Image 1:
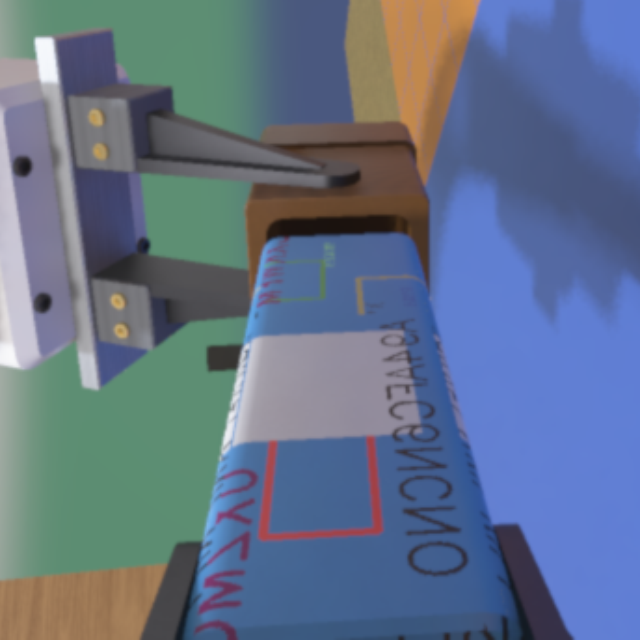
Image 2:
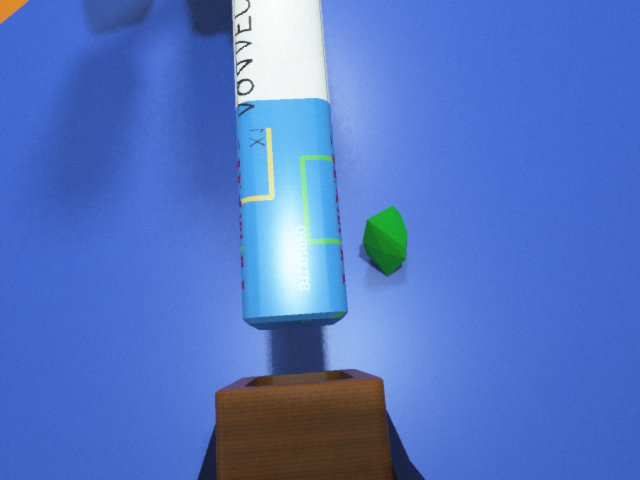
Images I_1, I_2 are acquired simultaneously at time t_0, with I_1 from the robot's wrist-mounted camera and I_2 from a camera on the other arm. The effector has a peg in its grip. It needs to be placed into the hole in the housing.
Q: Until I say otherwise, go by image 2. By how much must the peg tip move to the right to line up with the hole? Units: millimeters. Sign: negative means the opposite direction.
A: 0.0
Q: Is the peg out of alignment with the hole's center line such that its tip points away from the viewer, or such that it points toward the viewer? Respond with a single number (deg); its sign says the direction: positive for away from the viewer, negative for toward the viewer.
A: 0
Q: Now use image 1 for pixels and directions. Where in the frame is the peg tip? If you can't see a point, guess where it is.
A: (340, 279)
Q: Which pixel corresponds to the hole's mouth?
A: (339, 259)
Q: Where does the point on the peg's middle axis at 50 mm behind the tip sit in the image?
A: (345, 414)
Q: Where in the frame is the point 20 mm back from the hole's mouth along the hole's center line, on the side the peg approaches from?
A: (341, 298)
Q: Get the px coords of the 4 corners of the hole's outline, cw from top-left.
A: (264, 218), (411, 213), (411, 299), (270, 305)
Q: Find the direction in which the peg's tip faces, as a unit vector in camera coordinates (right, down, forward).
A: [-0.06, -0.29, 0.95]
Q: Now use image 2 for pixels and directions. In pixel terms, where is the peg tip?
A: (296, 324)
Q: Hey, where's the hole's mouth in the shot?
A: (299, 377)
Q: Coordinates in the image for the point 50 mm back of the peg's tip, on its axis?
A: (283, 108)
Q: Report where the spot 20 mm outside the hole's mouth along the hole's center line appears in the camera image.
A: (293, 280)
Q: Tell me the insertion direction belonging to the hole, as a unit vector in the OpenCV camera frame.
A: [0.07, 0.97, -0.23]
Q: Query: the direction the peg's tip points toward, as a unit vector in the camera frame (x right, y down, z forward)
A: [0.07, 0.97, -0.23]
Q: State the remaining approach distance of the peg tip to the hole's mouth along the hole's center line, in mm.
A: 10.6 mm
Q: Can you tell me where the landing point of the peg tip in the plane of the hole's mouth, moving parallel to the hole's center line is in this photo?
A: (299, 377)
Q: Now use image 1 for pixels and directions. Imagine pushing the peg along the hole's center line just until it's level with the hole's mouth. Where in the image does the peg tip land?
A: (339, 259)
